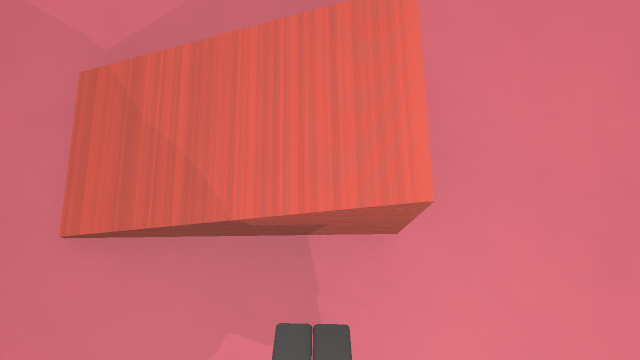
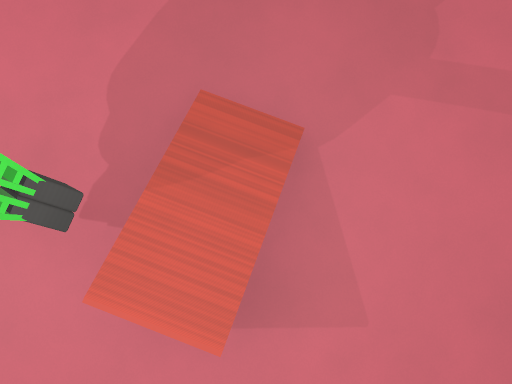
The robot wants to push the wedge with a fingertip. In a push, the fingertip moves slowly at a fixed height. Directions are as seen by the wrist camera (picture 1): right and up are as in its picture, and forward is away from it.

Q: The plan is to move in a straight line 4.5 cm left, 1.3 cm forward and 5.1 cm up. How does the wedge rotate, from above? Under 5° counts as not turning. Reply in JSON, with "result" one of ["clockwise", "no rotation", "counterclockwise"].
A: {"result": "clockwise"}
